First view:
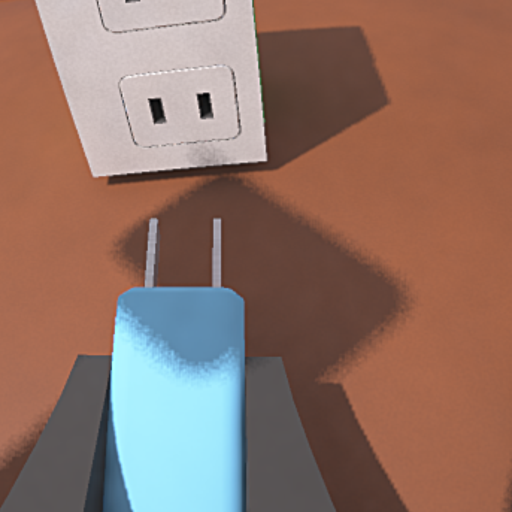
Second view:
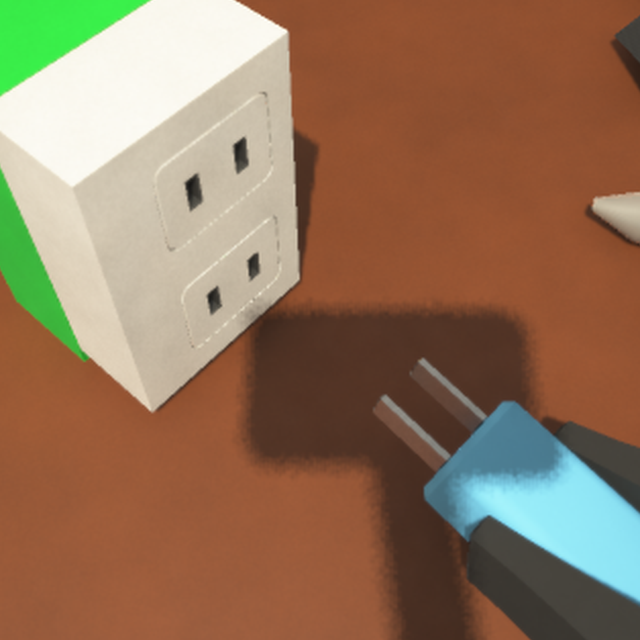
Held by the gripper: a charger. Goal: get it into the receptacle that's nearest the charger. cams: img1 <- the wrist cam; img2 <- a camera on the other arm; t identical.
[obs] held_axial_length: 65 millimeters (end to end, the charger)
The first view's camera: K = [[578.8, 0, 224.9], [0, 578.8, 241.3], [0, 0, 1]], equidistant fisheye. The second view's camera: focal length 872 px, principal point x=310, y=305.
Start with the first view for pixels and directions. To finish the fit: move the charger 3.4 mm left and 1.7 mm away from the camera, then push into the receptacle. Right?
No. Tilt the charger's tail end 11° towards the camera, pivoting on its leading end. Turn it 6° counterclockwise, as seen from its tail end. Then make that move, and push it straight in.
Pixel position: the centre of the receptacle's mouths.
x=181, y=108
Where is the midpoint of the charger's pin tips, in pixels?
x=186, y=226
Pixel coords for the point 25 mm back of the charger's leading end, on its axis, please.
x=181, y=341
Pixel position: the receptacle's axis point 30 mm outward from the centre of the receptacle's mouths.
x=173, y=184
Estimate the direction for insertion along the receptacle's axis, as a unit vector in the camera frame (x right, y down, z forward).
[0.00, -0.74, 0.68]
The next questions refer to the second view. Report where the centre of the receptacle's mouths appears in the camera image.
x=234, y=283
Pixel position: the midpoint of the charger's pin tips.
x=396, y=383
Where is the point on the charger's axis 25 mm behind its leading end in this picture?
x=488, y=468
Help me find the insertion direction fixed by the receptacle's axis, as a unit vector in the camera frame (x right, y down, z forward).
[-0.74, -0.55, 0.39]
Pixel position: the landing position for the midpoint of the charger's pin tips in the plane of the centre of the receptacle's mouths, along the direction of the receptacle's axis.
x=245, y=271
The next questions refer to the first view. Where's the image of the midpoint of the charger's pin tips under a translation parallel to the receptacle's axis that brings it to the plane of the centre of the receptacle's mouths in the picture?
x=194, y=104
